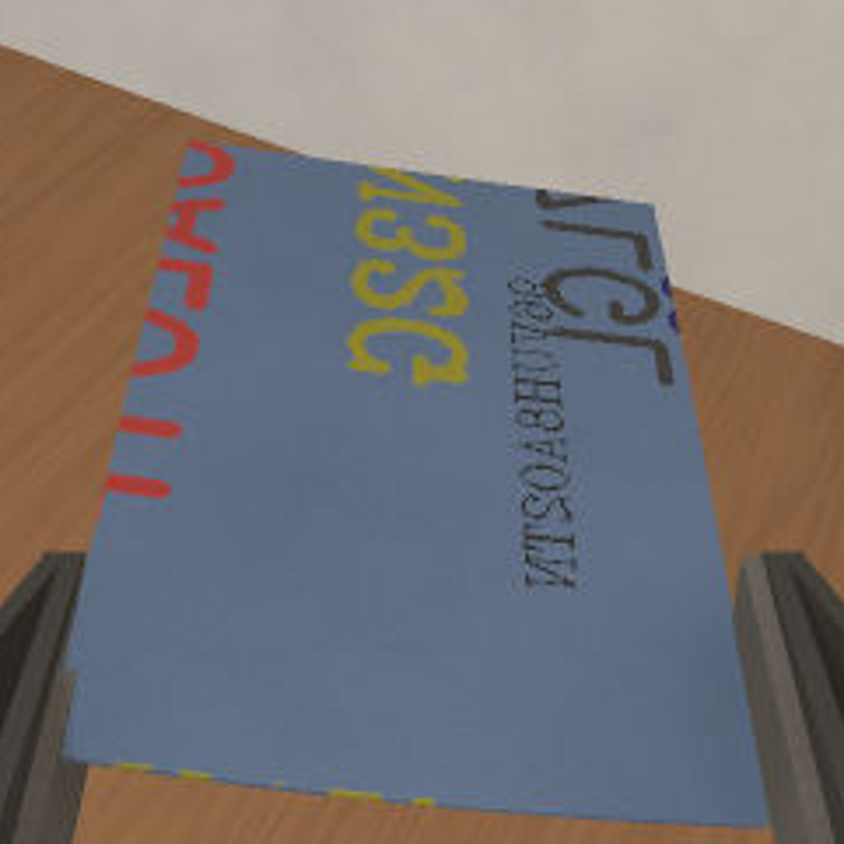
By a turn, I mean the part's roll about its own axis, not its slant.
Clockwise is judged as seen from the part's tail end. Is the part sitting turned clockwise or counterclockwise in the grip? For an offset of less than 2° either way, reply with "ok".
clockwise

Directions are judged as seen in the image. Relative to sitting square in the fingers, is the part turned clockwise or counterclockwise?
clockwise

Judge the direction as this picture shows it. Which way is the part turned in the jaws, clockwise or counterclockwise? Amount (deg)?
clockwise, 9°

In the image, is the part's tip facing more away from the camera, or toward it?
away

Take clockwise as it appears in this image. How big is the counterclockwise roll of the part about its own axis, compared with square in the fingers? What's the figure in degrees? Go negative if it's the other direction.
-9
